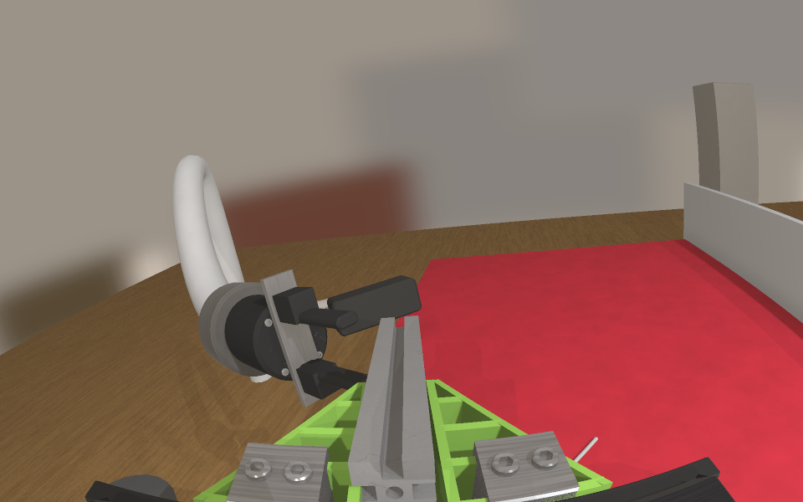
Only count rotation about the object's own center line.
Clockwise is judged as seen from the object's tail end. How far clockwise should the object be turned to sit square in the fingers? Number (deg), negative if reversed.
3
